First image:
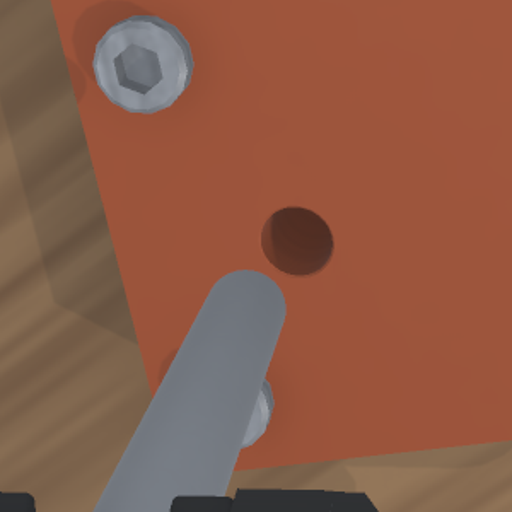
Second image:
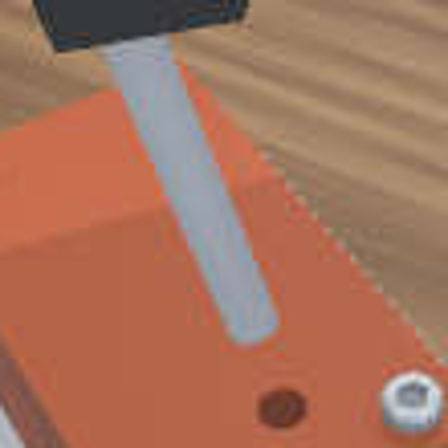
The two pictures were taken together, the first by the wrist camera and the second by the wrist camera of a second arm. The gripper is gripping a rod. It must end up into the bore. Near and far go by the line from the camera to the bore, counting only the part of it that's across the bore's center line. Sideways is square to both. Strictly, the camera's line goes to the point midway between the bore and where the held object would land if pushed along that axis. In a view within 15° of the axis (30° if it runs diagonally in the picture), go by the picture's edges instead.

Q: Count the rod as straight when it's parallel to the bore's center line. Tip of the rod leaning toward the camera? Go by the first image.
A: No
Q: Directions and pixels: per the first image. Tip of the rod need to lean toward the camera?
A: Yes
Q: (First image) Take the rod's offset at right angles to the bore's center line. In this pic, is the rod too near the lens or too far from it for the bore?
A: Too near
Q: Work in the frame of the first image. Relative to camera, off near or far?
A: Near
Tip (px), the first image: (246, 308)
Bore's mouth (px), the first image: (296, 242)
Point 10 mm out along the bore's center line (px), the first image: (260, 304)
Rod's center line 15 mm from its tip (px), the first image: (208, 395)
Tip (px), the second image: (253, 324)
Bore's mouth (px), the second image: (282, 407)
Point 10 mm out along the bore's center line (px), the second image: (273, 346)
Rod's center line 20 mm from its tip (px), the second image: (183, 161)
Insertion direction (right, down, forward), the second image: [-0.01, 0.62, 0.78]
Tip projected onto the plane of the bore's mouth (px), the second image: (267, 412)
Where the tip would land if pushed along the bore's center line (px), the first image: (296, 221)
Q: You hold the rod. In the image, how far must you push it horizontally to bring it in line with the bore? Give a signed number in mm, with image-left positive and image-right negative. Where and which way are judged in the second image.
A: -1.5 mm
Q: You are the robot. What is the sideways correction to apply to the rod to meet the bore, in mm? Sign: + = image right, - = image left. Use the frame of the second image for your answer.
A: +1.5 mm
